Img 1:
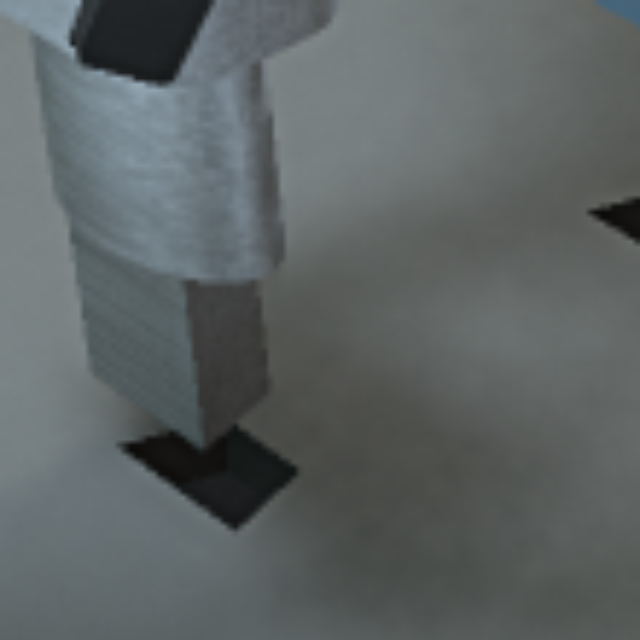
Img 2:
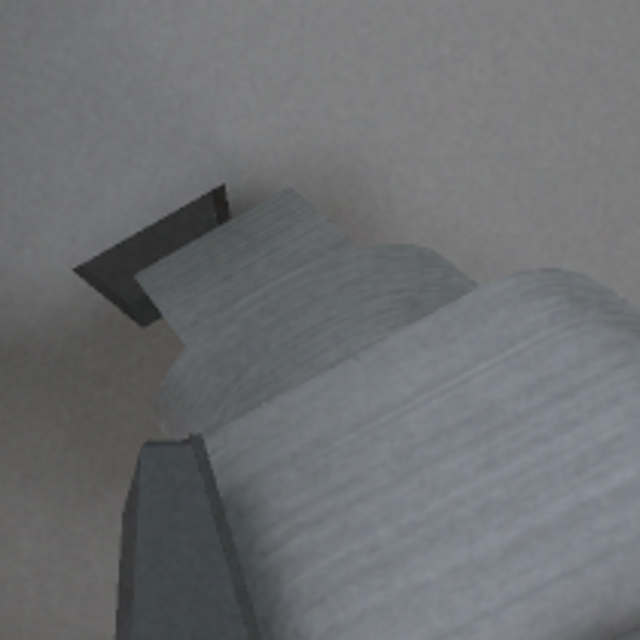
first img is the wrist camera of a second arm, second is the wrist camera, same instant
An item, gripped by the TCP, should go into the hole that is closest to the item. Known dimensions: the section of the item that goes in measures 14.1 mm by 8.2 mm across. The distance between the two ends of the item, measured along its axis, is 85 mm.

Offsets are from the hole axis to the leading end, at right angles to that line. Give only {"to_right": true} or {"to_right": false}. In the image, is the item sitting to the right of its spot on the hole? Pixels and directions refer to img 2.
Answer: {"to_right": true}
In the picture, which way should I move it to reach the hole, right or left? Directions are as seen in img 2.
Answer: left
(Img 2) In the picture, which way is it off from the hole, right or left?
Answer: right
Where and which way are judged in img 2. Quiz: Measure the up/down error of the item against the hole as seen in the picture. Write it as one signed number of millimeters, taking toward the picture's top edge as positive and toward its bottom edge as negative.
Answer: +2 mm
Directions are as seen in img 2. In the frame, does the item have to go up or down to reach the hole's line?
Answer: It has to go down in the frame.
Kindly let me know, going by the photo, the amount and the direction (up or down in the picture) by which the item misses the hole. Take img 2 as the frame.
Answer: Up, 2 mm
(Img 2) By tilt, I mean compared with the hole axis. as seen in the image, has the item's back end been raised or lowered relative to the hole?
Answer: it's been raised.
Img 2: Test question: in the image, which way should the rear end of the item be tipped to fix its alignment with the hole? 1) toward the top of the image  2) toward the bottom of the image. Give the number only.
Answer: 2
